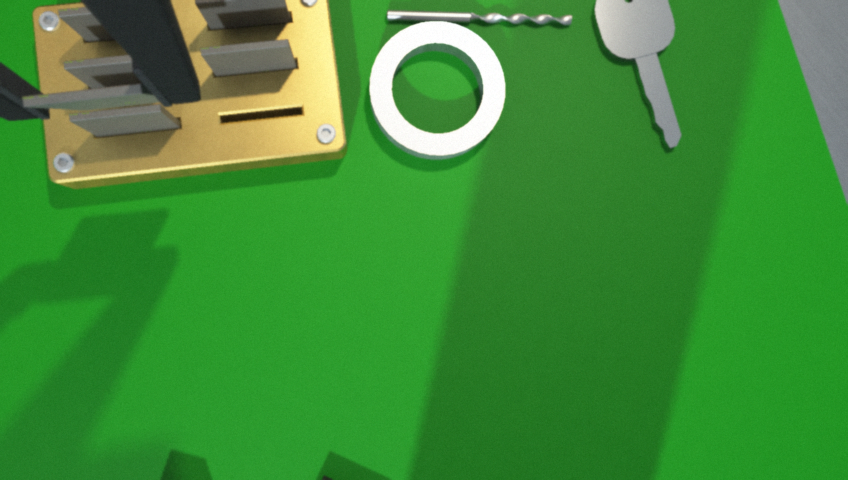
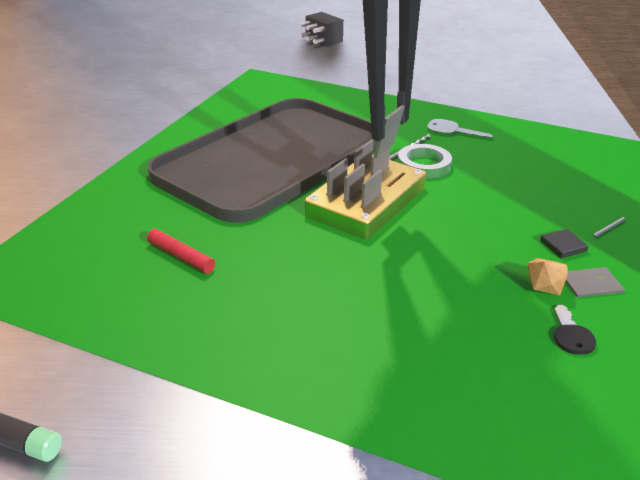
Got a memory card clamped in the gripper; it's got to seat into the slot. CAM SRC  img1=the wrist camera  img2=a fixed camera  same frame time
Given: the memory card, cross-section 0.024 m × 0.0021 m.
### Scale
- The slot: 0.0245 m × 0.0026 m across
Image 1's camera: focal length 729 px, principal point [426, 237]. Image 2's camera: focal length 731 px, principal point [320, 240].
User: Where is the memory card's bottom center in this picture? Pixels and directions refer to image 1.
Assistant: [133, 100]
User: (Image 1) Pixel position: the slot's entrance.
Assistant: [261, 114]
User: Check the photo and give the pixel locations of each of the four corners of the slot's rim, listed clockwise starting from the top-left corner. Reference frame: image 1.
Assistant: [219, 114], [301, 105], [302, 114], [220, 123]
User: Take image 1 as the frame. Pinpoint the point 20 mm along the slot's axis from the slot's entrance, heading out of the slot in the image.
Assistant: [250, 97]
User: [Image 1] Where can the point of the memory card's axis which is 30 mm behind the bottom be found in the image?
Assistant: [85, 95]
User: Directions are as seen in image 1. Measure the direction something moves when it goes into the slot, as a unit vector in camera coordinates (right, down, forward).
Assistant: [-0.08, 0.07, 0.99]
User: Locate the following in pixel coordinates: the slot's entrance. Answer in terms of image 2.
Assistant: [396, 179]
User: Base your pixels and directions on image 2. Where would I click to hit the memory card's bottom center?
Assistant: [383, 150]
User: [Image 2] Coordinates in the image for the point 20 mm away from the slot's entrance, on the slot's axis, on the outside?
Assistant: [398, 155]
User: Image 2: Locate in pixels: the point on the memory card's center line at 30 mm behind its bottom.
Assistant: [394, 114]
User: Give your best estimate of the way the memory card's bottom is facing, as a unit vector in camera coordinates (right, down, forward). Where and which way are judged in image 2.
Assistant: [-0.17, 0.72, 0.68]
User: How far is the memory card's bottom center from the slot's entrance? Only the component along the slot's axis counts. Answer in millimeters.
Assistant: 36 mm
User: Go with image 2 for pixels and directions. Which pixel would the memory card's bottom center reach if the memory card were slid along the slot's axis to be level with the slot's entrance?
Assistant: [380, 195]
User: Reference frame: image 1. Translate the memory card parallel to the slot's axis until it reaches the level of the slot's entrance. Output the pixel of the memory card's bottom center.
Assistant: [172, 131]
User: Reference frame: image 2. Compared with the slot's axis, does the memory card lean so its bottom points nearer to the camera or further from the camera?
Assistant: further
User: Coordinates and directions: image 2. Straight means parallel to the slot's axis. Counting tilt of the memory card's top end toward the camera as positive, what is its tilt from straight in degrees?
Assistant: 8°
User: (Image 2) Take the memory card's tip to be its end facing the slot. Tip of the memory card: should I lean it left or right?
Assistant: Right.
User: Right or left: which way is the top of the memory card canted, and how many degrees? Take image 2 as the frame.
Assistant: Right, 10 degrees
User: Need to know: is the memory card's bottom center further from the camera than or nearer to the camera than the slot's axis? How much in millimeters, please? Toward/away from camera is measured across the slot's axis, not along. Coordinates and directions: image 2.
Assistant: nearer, 24 mm
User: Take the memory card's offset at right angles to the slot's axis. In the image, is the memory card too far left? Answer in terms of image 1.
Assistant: Yes
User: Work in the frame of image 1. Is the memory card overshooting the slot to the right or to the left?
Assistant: left
